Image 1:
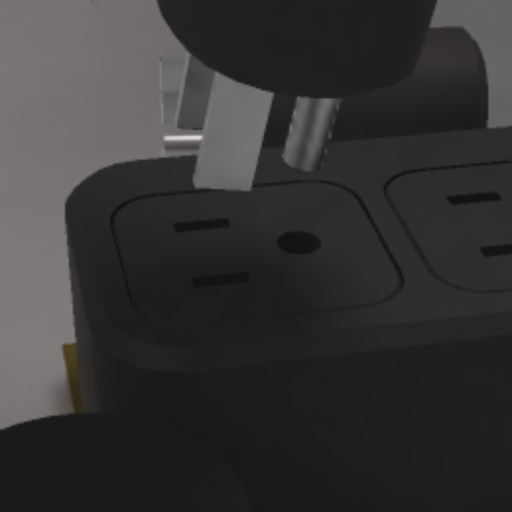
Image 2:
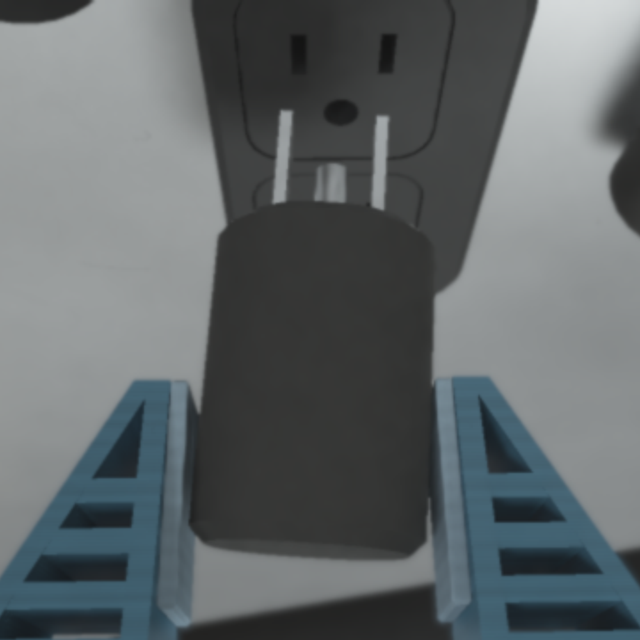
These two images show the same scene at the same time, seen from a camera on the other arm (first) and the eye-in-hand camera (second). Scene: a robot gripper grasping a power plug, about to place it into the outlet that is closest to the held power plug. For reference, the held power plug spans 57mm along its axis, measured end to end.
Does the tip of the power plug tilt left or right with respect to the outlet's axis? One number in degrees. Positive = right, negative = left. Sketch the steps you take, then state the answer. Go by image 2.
Tip at (333, 146)
50 mm back along its center line: (310, 495)
If it were straight, that would be at (343, 478)
The difference has a component of 35.1 px left
At about 8.15 px/mm, that's 35.1 / 8.15 = 4.3 mm
Its back end leans asin(4.3 / 50) = 5° that way, so its tip points right
Final answer: +5
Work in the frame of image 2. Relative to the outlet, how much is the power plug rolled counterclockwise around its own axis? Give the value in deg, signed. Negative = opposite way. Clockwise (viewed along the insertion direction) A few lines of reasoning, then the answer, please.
Across its tip, its midline runs from (283, 143) to (383, 149)
Matched to the outlet, that would run from (283, 143) to (383, 149)
So it's rolled about 0°
Final answer: 0
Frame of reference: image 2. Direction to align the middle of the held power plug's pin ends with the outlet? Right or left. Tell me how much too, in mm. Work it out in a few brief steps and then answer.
Tip at (333, 146), outlet at (342, 83)
Gap along the axis ≈ 12.6 mm
Pushed straight in, it lands at (331, 80)
Its miss has a component of 10.2 px left
Scale that way ≈ 6.73 px/mm
Offset = 10.2 / 6.73 = 1.5 mm
Final answer: 1.5 mm right
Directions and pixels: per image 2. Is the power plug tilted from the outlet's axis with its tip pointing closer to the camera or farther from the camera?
Closer
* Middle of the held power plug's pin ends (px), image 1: (253, 160)
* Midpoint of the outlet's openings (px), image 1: (252, 247)
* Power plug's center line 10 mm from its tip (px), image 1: (272, 81)
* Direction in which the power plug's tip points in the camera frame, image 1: [-0.19, 0.71, 0.68]
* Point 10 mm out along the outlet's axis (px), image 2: (343, 135)
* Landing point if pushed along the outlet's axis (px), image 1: (251, 254)
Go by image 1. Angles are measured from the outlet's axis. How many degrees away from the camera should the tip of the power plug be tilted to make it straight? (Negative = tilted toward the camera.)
-2°
